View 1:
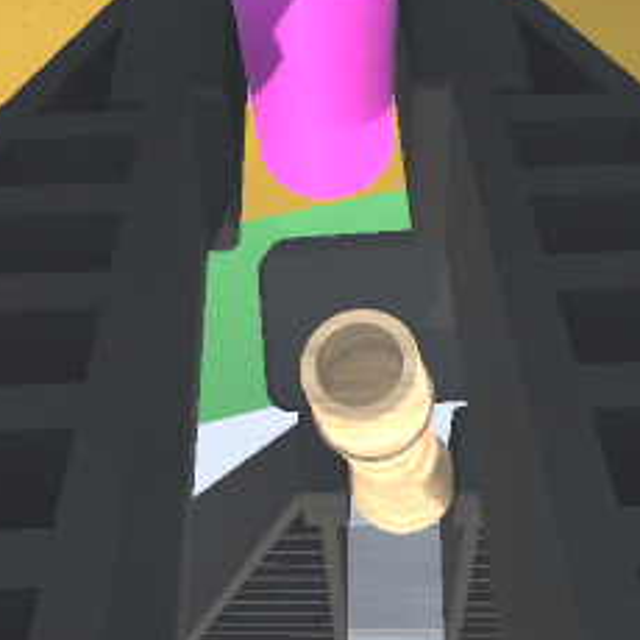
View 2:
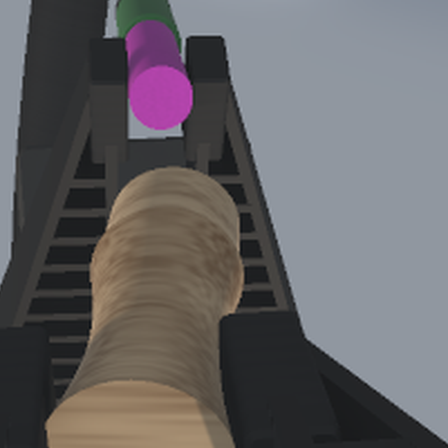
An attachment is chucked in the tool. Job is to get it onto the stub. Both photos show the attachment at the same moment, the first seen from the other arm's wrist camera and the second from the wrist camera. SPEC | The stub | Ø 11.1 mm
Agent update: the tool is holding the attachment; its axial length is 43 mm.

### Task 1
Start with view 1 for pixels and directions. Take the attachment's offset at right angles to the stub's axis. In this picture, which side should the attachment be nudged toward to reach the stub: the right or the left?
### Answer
It should be nudged toward the left.
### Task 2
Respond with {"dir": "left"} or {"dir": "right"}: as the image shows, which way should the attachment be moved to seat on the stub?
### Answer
{"dir": "left"}
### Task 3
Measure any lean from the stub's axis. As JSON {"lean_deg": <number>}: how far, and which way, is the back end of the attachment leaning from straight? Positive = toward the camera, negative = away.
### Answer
{"lean_deg": 7}
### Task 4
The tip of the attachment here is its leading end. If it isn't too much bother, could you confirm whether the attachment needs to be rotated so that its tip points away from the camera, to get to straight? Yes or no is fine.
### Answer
No
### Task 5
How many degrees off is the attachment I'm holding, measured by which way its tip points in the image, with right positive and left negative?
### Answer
-8°
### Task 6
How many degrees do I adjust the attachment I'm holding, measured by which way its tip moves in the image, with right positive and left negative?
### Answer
8°
